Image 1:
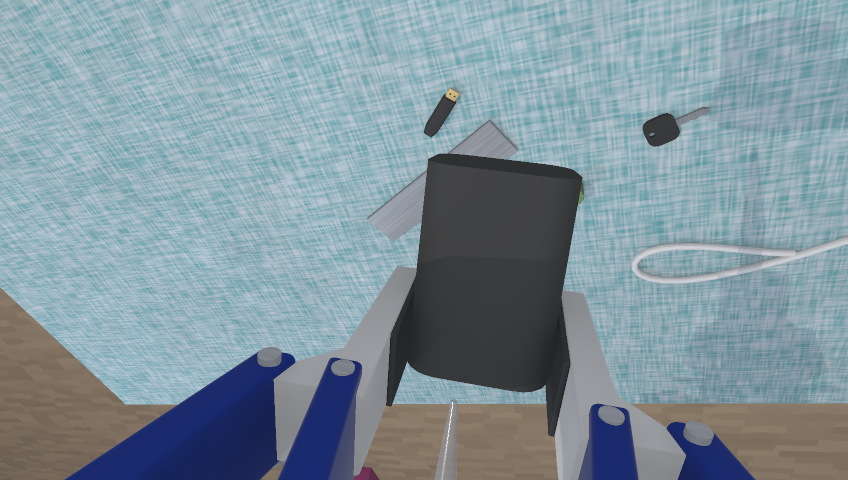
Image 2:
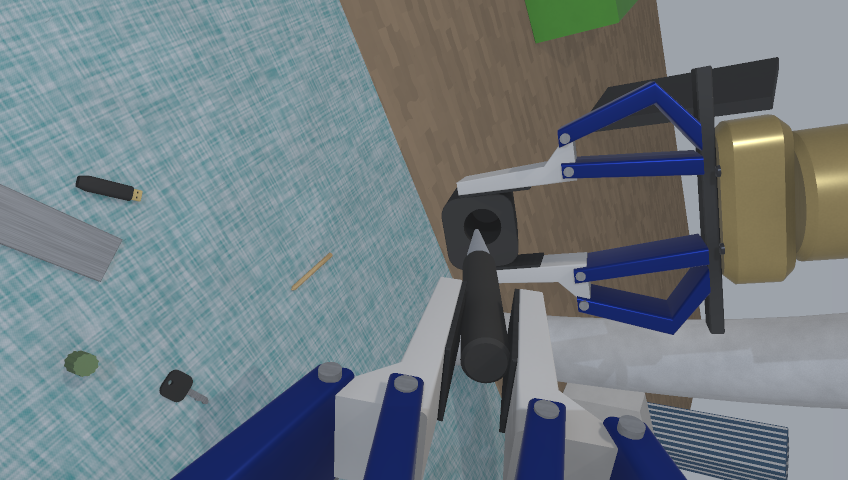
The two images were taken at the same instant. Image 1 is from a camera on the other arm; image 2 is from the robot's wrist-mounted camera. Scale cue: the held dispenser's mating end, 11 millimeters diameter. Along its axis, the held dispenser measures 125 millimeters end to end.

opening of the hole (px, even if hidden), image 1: [467, 354]

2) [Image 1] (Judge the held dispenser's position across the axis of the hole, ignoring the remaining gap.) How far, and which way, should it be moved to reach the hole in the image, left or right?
2 mm right

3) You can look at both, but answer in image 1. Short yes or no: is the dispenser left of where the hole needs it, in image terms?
Yes
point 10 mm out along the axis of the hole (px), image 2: [481, 231]
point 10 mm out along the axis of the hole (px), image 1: [463, 386]
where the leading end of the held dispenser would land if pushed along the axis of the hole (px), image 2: [478, 223]

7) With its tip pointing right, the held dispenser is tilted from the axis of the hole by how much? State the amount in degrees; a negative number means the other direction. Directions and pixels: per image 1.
-1
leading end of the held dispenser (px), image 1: [454, 401]
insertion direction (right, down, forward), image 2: [0.16, -0.25, 0.95]
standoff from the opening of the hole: 16 mm
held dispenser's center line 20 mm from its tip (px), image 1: [447, 463]

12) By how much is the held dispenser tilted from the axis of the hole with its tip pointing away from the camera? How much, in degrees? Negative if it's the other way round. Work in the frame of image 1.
5

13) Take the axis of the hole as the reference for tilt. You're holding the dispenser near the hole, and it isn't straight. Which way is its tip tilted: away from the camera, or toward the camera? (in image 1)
away
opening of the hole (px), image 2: [482, 227]

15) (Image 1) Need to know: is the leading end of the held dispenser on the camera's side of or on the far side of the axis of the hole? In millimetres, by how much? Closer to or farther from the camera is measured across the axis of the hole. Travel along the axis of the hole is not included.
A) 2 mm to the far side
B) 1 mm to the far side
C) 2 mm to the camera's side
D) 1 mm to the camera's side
A

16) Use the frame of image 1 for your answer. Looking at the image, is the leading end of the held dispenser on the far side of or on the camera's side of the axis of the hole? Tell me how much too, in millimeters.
far side, 2 mm
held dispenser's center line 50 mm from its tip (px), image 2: [479, 264]
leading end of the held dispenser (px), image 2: [476, 231]
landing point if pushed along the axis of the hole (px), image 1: [460, 351]

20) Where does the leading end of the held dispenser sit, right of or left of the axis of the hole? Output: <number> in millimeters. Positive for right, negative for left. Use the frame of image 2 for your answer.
-2

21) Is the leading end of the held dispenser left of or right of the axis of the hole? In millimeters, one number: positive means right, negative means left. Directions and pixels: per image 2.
-2
